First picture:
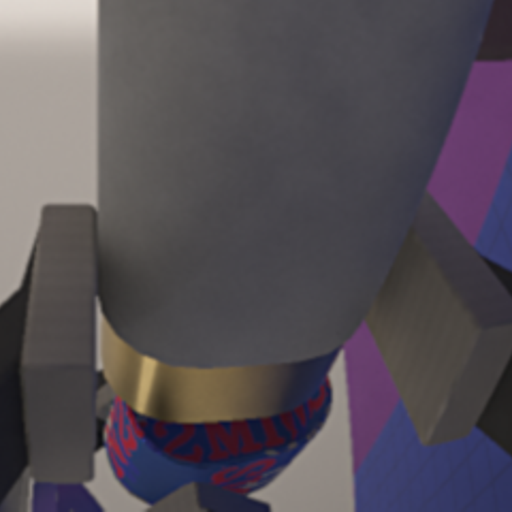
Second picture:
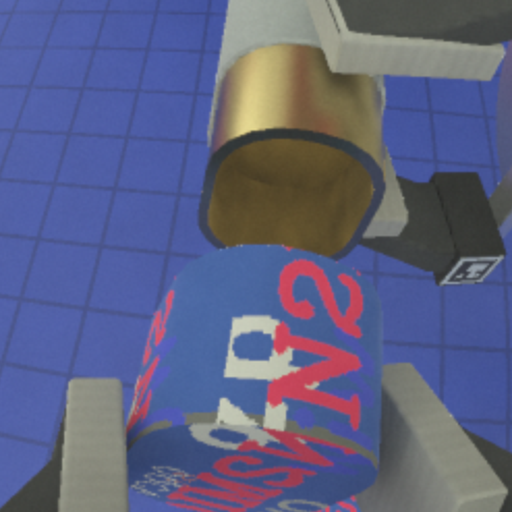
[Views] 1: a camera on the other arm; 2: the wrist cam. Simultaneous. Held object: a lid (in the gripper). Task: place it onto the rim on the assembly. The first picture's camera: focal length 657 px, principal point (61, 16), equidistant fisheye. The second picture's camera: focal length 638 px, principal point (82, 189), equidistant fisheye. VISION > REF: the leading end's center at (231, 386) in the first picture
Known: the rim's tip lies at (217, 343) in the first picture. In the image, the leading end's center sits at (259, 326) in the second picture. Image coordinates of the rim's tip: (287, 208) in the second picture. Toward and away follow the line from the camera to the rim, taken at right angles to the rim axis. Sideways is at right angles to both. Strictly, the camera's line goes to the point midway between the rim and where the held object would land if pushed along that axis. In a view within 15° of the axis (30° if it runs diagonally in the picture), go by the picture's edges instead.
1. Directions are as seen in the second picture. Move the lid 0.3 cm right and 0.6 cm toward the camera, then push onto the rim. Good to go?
No. Swing the lid's tail end 6° away from the camera, pivoting on its leading end. Turn it 11° counterclockwise, as seen from its tail end. Then make that move, and push it straight on.
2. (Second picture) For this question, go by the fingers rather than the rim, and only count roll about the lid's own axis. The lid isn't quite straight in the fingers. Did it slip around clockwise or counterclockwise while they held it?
It slipped around clockwise, 12 degrees.
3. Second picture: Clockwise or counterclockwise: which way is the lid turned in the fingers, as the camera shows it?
clockwise
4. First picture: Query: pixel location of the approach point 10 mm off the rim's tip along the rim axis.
(210, 368)
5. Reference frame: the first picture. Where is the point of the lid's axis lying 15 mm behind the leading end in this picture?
(214, 415)
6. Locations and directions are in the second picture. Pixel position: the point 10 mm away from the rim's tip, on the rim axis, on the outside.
(282, 253)
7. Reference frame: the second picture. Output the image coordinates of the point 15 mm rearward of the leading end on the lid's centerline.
(249, 401)
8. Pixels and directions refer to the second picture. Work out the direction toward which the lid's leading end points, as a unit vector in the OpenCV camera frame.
[0.26, -0.72, 0.64]
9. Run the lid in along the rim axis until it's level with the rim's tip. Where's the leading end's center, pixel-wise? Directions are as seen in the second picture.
(272, 226)
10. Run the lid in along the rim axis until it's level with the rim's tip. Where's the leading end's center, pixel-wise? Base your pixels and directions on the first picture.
(249, 334)
